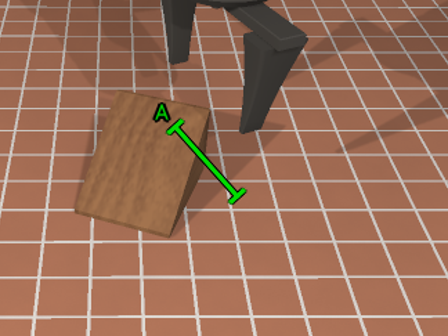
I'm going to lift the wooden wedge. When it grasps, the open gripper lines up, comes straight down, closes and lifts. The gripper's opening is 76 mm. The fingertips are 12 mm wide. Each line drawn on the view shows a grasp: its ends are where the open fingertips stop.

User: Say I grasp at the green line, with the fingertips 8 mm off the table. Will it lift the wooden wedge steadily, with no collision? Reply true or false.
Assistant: false
